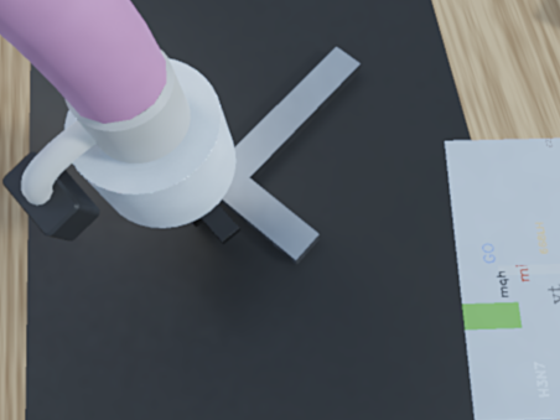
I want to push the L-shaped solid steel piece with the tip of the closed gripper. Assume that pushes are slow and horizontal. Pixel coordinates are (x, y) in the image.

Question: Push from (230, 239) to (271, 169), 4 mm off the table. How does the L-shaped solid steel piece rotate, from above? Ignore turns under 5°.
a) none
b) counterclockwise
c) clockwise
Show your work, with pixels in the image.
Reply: In the image, it goes mostly up.
The center of mass is at (281, 152).
The push's line passes through the center of mass.
Pushing up, through the center of mass, slides it with almost no turn.
Answer: a
